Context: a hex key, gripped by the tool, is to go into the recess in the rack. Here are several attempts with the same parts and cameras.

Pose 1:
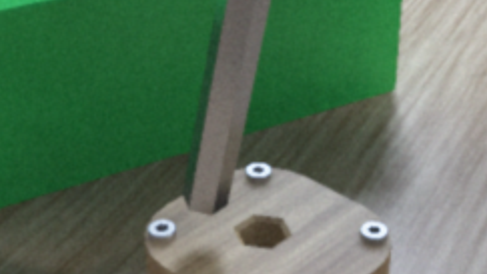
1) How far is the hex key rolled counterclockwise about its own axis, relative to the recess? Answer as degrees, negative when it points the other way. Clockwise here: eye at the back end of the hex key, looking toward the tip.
3

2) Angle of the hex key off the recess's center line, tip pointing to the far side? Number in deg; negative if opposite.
4

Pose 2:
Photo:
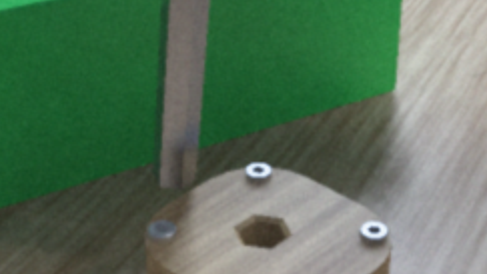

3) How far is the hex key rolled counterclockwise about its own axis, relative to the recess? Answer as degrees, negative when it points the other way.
6

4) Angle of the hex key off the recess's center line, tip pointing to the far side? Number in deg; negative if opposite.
5

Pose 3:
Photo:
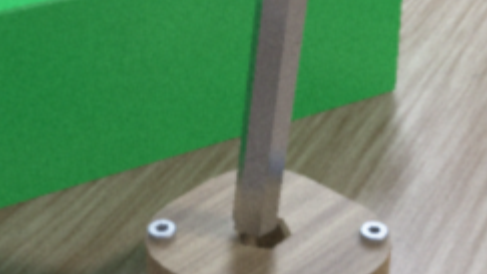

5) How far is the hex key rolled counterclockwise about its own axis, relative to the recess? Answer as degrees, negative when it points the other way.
-4

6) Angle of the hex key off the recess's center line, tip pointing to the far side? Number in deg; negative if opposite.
3

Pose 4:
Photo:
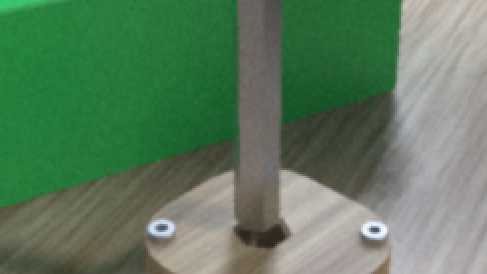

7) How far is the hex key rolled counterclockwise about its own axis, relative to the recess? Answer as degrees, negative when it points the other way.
0

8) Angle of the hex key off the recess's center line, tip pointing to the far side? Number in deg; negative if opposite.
-2

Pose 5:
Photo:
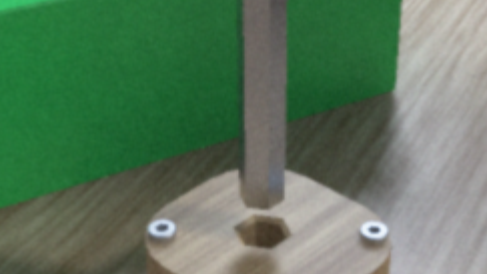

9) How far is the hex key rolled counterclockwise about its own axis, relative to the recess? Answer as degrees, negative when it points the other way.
0

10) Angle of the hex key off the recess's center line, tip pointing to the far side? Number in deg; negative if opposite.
0
